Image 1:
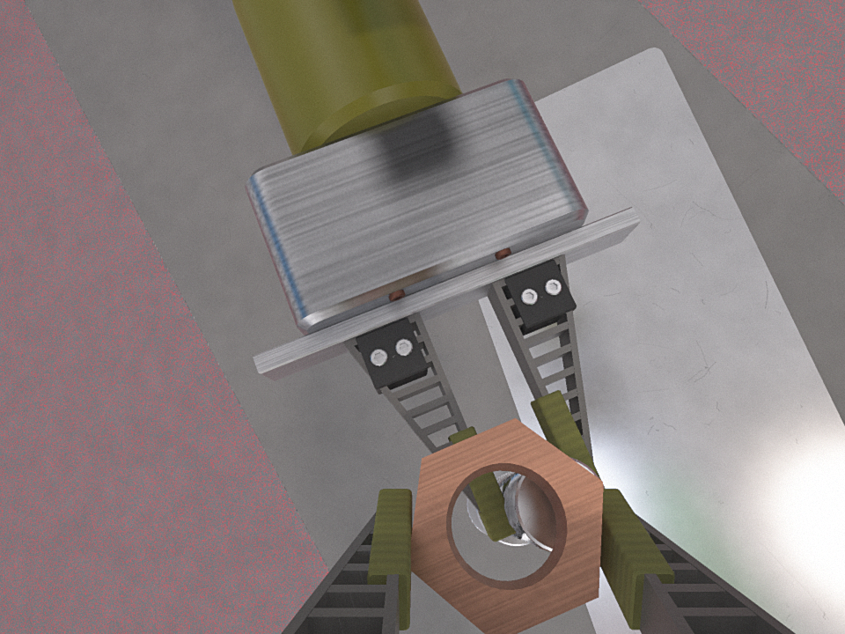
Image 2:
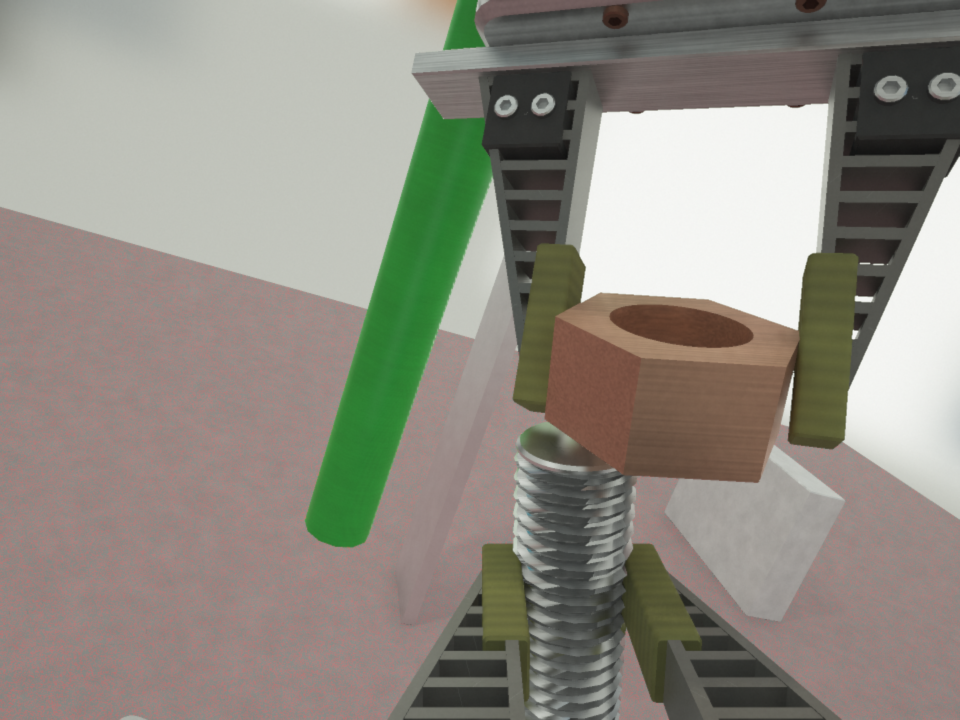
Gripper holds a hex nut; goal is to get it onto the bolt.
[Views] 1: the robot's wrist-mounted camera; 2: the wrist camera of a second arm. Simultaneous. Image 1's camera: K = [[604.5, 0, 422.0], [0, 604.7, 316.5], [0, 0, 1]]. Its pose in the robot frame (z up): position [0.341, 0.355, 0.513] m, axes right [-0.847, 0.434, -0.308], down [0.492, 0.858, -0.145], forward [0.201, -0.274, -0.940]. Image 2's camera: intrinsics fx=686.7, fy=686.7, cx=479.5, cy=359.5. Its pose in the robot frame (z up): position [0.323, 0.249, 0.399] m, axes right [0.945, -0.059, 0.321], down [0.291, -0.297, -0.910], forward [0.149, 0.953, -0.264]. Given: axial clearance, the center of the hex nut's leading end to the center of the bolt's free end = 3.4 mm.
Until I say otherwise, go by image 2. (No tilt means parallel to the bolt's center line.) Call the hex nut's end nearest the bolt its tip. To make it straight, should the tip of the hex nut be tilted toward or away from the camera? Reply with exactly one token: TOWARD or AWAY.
TOWARD

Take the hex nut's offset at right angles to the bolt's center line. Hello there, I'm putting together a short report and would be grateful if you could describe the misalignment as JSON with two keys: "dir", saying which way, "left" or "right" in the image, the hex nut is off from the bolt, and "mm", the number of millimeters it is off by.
{"dir": "right", "mm": 16}

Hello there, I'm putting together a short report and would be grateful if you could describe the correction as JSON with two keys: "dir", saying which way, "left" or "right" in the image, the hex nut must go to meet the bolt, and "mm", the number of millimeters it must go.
{"dir": "left", "mm": 16}

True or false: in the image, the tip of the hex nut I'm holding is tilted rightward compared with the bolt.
False

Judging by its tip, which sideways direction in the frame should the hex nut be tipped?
Right
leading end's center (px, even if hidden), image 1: (503, 524)
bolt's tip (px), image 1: (562, 503)
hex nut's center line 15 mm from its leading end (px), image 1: (505, 524)
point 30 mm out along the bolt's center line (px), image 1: (592, 503)
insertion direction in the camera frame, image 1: [0.02, 0.30, 0.96]
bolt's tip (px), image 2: (576, 441)
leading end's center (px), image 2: (661, 427)
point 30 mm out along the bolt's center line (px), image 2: (583, 286)
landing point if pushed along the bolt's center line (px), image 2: (660, 444)
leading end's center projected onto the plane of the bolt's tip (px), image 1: (501, 523)

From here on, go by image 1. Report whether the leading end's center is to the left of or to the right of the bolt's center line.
left
